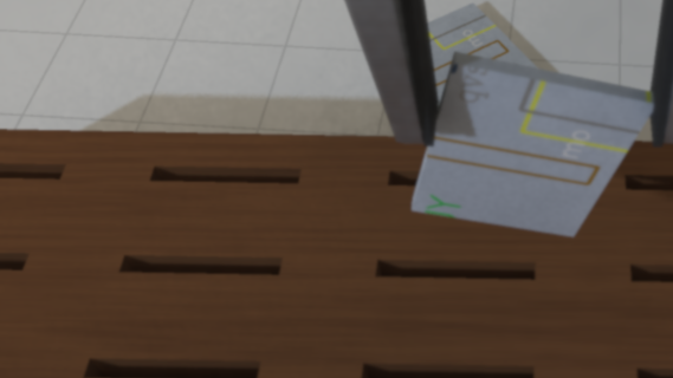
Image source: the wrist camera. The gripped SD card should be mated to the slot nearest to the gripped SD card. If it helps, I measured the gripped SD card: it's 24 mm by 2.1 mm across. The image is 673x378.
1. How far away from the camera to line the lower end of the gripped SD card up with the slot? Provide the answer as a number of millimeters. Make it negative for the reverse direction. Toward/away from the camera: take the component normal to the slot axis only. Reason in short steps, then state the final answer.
Leading end at [494, 218], slot at [455, 269]
Gap along the axis ≈ 14.0 mm
Pushed straight in, it lands at [496, 270]
Its miss has a component of 4.3 px towards the camera
Scale that way ≈ 5.29 px/mm
Offset = 4.3 / 5.29 = 0.8 mm
So: 0.8

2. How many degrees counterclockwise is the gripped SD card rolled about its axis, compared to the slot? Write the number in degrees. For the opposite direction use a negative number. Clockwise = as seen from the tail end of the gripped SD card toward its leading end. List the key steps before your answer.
Across its leading end, its midline runs from [411, 205] to [573, 231]
Matched to the slot, that would run from [411, 205] to [573, 231]
So it's rolled about 0°
So: 0

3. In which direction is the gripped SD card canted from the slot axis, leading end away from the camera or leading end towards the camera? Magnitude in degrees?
away, 7 degrees
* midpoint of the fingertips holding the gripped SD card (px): [543, 124]
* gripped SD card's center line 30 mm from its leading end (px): [552, 89]
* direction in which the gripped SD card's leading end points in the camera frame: [-0.26, 0.47, 0.84]
